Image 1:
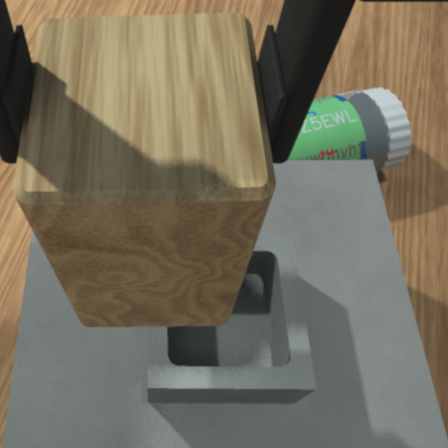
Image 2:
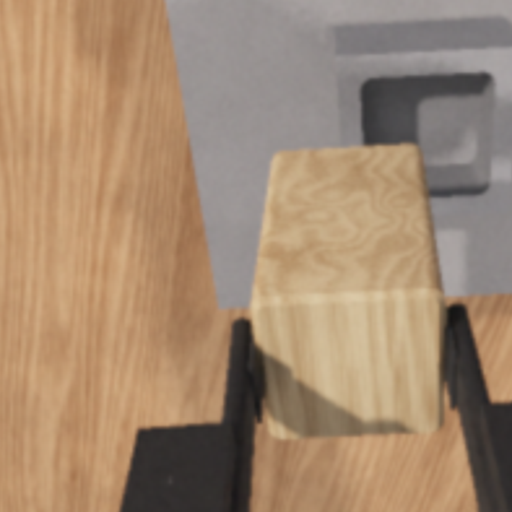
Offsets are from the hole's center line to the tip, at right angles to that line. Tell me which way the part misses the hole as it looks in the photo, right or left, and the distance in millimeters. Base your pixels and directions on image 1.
Left, 20.9 millimeters
